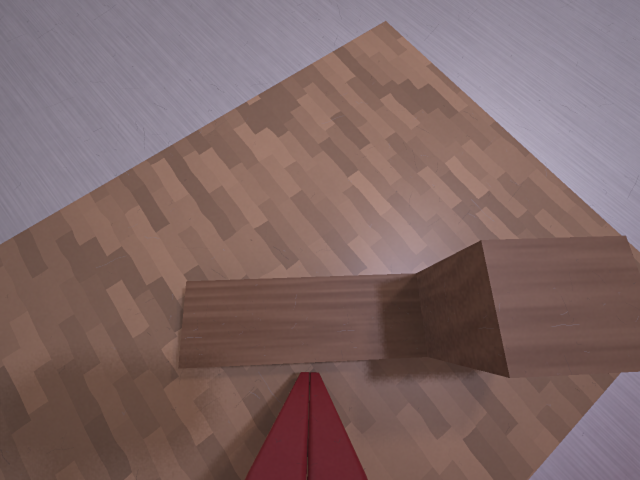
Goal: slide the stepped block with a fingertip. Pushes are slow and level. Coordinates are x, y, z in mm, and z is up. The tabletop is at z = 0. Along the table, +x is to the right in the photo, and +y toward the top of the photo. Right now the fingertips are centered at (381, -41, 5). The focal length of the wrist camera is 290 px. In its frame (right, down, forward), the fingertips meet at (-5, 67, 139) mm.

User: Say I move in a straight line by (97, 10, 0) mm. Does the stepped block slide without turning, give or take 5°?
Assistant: Yes.

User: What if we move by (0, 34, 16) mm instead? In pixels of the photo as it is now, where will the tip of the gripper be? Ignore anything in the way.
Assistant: (310, 305)
